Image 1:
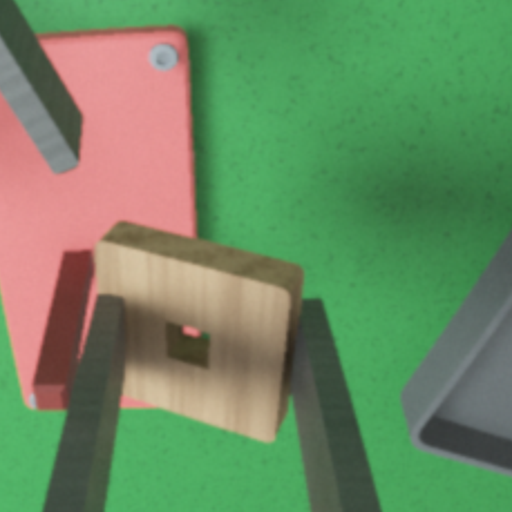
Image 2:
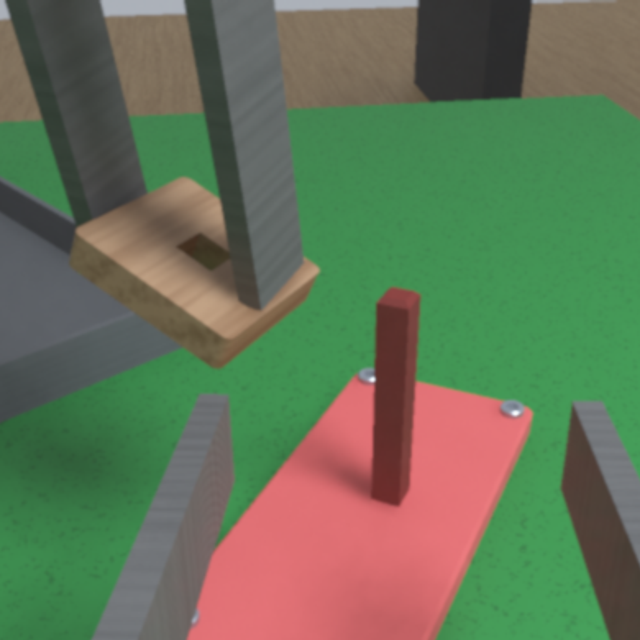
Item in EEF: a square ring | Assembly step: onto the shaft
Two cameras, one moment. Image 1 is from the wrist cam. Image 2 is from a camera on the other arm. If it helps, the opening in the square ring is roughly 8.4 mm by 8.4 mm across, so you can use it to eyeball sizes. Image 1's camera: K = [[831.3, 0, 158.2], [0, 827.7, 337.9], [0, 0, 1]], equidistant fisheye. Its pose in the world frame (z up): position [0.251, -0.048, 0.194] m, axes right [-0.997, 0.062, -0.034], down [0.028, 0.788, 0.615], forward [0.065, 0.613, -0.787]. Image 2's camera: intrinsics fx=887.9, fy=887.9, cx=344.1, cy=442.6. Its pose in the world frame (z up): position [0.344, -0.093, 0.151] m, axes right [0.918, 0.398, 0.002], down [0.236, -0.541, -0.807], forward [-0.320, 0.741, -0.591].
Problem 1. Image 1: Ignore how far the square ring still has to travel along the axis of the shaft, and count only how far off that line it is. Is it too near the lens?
Yes
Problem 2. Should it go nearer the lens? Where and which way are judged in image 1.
No
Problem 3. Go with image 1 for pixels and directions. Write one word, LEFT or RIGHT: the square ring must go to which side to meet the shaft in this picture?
LEFT
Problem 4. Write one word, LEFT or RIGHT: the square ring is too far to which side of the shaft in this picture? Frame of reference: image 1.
RIGHT
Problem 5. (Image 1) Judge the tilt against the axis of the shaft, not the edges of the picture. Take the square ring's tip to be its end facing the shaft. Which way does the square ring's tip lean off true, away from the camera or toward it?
Toward
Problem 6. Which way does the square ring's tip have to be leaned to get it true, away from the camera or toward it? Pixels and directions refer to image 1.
Away
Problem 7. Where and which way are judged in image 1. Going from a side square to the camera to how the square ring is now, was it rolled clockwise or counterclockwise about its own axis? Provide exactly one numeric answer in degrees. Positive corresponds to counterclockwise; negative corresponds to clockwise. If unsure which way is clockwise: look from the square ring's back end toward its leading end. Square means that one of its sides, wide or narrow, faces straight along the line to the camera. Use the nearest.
26
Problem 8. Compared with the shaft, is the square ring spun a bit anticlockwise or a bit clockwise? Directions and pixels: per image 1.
clockwise
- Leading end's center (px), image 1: (205, 320)
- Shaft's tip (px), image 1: (50, 401)
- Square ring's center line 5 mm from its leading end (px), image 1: (194, 336)
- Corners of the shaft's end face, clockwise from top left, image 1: (37, 393), (60, 393), (63, 410), (40, 410)
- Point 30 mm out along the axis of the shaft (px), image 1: (29, 508)
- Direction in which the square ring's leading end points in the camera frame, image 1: [0.44, -0.58, 0.69]
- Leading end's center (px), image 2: (194, 282)
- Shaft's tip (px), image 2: (398, 293)
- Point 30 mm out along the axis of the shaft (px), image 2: (404, 152)
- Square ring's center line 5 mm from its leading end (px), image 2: (201, 262)
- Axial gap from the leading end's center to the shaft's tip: 7.7 mm
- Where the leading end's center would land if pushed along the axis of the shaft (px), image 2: (198, 317)
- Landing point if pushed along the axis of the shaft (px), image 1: (204, 296)
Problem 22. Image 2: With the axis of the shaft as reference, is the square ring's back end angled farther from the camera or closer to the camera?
Closer
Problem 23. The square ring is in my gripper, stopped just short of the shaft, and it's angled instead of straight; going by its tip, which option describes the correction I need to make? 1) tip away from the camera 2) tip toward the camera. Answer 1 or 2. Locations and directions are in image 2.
2
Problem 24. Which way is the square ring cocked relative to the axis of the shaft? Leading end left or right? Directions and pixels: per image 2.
Left
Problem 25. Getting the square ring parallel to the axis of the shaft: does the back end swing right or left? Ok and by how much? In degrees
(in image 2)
22 degrees left
